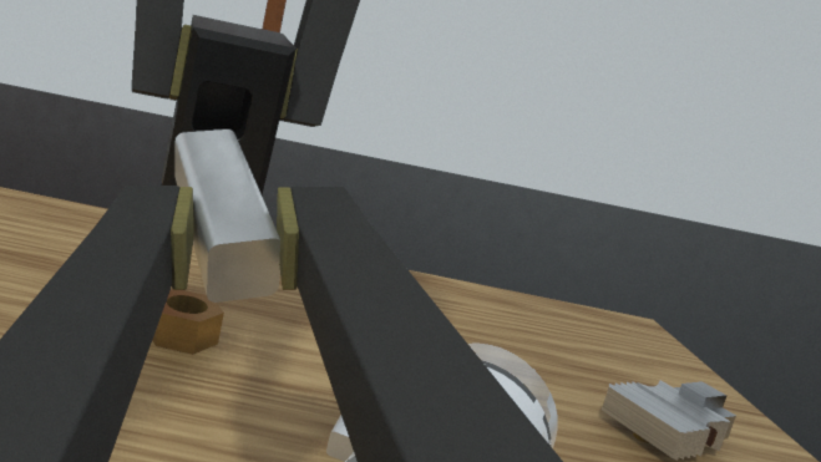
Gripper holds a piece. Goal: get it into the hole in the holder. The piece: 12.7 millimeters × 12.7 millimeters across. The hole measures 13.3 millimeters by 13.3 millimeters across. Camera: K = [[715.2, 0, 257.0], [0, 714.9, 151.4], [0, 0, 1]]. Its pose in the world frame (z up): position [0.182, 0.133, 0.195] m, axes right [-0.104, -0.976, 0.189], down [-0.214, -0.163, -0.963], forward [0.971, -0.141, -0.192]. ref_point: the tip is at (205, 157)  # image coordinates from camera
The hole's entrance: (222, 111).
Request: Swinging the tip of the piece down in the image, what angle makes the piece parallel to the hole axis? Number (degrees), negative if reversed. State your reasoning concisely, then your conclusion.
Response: Tip at (205, 157)
30 mm back along its center line: (235, 245)
If it were straight, that would be at (208, 209)
The difference has a component of 39.6 px down in the image
At about 5.32 px/mm, that's 39.6 / 5.32 = 7.4 mm
Its back end leans asin(7.4 / 30) = 14° that way, so its tip points up in the image
=> 14
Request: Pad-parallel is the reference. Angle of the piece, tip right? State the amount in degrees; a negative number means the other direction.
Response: -13
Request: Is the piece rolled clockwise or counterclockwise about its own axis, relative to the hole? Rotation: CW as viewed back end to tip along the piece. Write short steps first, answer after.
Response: Across its tip, its midline runs from (175, 159) to (234, 154)
Matched to the hole, that would run from (175, 154) to (233, 159)
So it's rolled about 12° counterclockwise
=> Counterclockwise
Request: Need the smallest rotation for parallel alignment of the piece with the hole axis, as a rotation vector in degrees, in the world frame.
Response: [1, 12, -12]
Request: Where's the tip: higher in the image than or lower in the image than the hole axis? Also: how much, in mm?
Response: Lower, 2.7 mm
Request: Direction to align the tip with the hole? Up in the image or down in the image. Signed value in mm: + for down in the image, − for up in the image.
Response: -2.7
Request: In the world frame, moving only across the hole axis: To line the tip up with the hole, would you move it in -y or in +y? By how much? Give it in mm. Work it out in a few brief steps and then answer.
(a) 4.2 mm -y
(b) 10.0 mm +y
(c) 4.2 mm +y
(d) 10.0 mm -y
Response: Move right ≈ 4.8 mm, along [-0.02, -0.98, 0.20]
Move down in the image ≈ -2.7 mm, along [0.08, -0.20, -0.98]
y: 4.8 × -0.98 + -2.7 × -0.2 = -4.2 mm
=> a
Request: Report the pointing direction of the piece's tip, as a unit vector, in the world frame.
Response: [0.94, 0.20, 0.29]
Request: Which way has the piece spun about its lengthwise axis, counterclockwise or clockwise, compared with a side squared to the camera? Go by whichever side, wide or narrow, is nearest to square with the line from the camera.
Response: Clockwise
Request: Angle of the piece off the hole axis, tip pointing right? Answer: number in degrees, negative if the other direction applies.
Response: -9
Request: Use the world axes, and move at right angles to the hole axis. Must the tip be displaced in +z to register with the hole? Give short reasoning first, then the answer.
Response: Move right ≈ 4.8 mm, along [-0.02, -0.98, 0.20]
Move down in the image ≈ -2.7 mm, along [0.08, -0.20, -0.98]
z: 4.8 × 0.2 + -2.7 × -0.98 = 3.6 mm
=> Yes
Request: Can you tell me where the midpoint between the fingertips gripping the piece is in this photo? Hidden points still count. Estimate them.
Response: (235, 213)
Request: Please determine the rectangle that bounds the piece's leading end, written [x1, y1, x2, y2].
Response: [175, 128, 235, 184]
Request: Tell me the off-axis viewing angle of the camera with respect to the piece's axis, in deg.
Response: 33 degrees
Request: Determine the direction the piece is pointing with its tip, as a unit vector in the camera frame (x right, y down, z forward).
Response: [-0.24, -0.51, 0.82]
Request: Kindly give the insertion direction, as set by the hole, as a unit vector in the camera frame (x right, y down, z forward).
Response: [-0.09, -0.29, 0.95]
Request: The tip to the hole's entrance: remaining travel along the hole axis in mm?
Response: Unclear from nearly end-on: probably 17 to 35 mm. A side view would help.
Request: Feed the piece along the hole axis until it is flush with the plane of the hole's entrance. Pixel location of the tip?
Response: (202, 122)
